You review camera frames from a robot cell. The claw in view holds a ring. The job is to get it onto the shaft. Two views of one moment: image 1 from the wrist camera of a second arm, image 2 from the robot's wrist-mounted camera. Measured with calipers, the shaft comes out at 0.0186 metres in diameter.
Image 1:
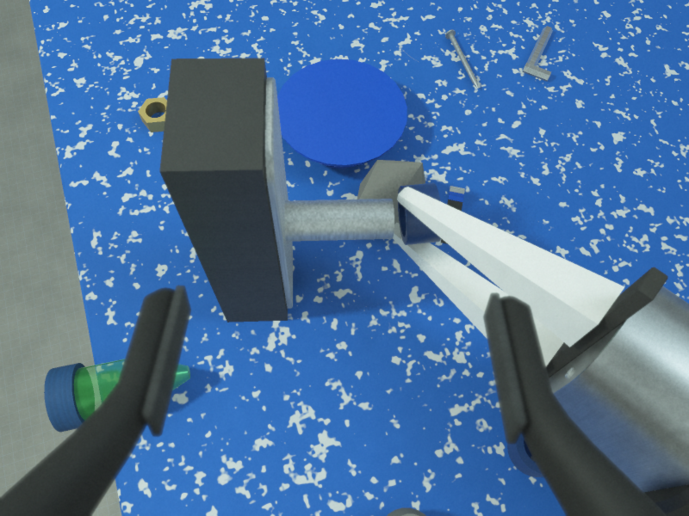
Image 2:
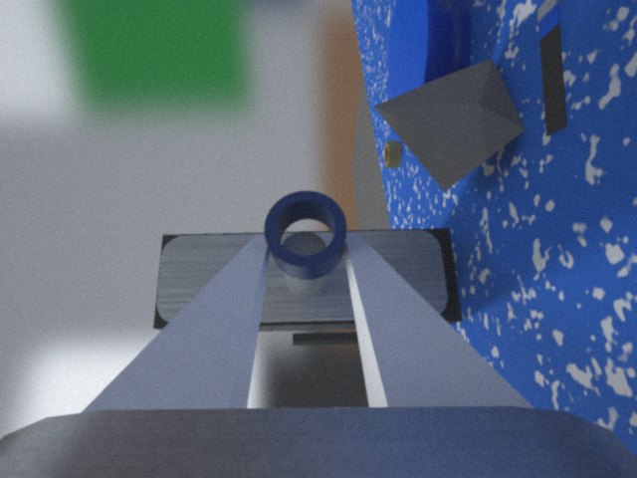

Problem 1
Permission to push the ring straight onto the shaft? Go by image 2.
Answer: No. Tilt the ring's back end 2° right and 4° toward the camera, pivoting on its leading end. Move the ring 1.7 mm left and 2.4 mm toward the camera. Then push it straight on.
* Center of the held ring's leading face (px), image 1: (402, 215)
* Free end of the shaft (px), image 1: (391, 218)
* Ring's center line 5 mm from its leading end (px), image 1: (412, 214)
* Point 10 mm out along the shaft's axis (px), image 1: (413, 218)
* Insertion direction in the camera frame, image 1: [-1.00, 0.02, -0.05]
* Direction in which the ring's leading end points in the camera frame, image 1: [-0.99, 0.10, -0.04]
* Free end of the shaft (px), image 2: (303, 254)
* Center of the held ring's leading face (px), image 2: (307, 243)
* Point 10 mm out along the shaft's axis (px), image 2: (303, 246)
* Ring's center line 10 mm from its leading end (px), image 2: (306, 233)
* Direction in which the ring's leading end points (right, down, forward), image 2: [0.04, 0.38, 0.92]
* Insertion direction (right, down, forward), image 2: [0.00, 0.32, 0.95]
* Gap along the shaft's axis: 5.3 mm
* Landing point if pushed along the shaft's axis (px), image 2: (307, 247)
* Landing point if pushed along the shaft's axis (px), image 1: (391, 215)
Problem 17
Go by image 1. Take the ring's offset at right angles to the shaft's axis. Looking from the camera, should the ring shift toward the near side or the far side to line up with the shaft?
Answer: Near side
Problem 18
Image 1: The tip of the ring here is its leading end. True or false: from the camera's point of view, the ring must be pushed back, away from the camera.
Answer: False
